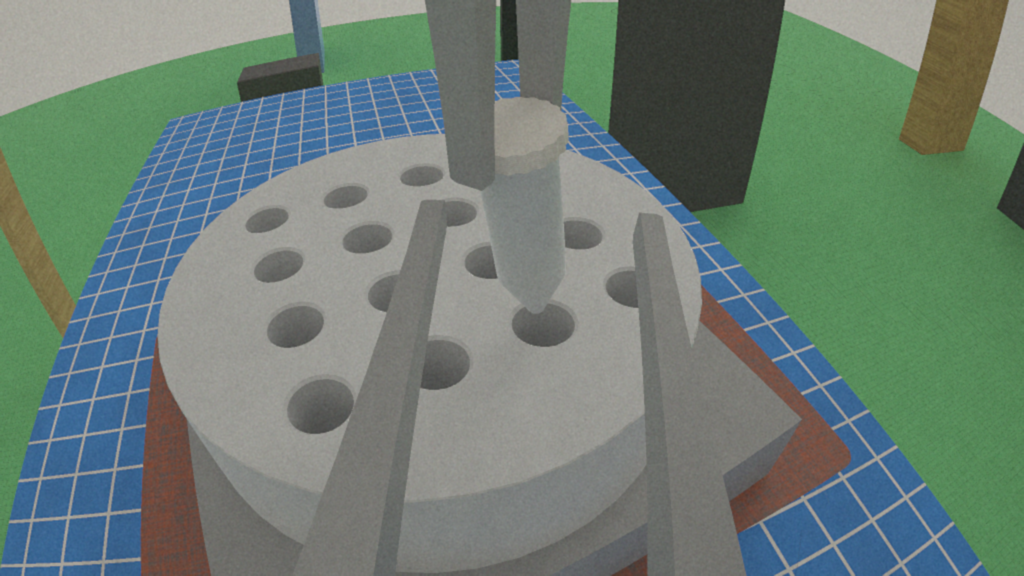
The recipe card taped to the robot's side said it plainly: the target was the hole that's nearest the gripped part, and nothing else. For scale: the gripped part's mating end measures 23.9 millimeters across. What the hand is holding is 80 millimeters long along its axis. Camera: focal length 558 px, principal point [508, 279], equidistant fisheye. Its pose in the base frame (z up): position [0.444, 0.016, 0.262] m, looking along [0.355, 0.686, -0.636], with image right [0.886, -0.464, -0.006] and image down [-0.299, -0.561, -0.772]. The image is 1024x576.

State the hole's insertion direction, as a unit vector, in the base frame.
[0.00, 0.00, -1.00]
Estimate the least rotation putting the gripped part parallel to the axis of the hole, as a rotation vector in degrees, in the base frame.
[-5, 10, 0]
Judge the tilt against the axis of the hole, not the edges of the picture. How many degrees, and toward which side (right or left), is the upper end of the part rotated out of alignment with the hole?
6° to the left
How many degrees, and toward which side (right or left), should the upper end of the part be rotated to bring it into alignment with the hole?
6° to the right
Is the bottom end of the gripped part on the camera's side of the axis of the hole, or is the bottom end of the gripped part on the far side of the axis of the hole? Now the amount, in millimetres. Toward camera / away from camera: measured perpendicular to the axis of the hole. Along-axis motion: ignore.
camera's side, 2.9 mm
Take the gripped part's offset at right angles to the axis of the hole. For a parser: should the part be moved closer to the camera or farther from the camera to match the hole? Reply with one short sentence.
It should be moved farther from the camera.
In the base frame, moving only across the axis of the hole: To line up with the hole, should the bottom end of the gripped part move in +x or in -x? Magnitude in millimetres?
+x, 4.0 mm
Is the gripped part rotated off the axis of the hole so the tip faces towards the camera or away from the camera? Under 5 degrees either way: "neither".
away
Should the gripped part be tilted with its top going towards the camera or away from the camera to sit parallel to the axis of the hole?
away
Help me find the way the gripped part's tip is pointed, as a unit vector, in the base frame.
[0.17, 0.09, -0.98]
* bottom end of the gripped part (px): [536, 307]
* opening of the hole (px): [543, 321]
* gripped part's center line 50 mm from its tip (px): [523, 205]
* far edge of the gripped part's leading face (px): [536, 300]
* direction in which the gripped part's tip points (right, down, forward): [0.12, 0.65, 0.75]
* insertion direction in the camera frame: [0.01, 0.77, 0.64]
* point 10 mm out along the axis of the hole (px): [544, 302]
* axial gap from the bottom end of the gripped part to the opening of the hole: 10.0 mm
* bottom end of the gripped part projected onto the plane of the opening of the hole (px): [535, 326]
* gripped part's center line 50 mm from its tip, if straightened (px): [540, 189]
